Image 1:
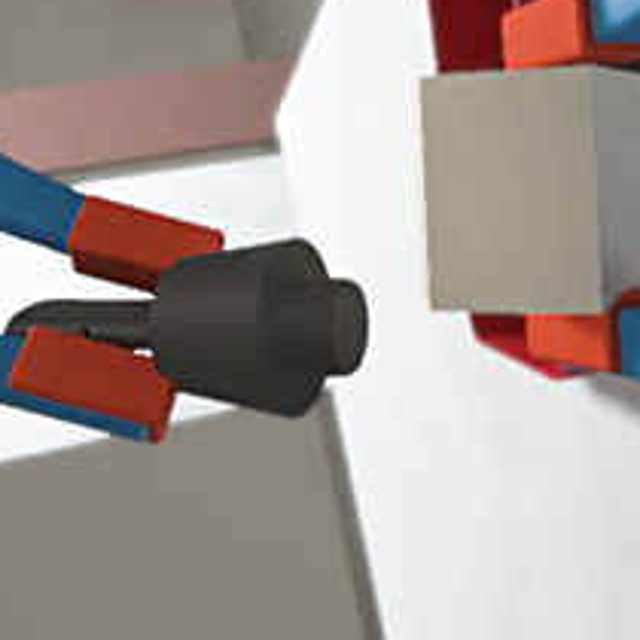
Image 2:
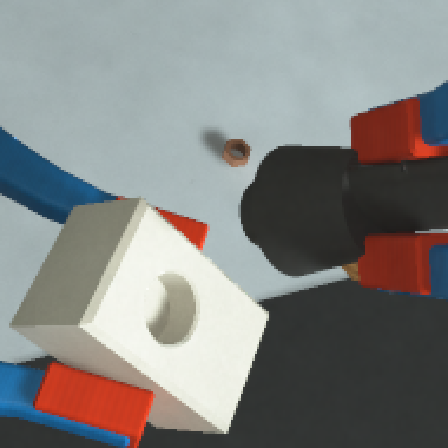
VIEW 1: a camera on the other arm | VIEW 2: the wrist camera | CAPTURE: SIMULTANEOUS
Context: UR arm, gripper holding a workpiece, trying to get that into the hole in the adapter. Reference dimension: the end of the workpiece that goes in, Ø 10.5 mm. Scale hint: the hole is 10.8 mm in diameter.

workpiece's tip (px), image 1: [352, 327]
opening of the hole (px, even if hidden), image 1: [457, 180]
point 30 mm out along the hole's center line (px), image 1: [202, 188]
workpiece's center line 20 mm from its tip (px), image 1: [187, 324]
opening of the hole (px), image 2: [172, 308]
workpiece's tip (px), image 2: [261, 213]
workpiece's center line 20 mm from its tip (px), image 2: [372, 201]
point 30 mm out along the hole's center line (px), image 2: [335, 303]
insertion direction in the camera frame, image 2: [-0.80, 0.13, 0.59]
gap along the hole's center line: 12.0 mm
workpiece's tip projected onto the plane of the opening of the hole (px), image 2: [203, 220]
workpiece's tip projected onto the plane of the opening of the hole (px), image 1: [459, 329]
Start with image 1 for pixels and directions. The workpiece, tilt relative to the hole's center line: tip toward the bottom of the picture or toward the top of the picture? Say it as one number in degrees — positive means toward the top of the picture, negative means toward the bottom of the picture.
0
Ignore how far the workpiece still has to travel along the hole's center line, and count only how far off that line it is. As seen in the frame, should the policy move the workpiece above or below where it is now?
Above
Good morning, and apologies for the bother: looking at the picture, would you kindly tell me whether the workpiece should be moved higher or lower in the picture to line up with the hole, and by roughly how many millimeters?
Higher, by 15.2 mm
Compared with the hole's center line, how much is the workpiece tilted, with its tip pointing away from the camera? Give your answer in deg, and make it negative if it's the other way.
0
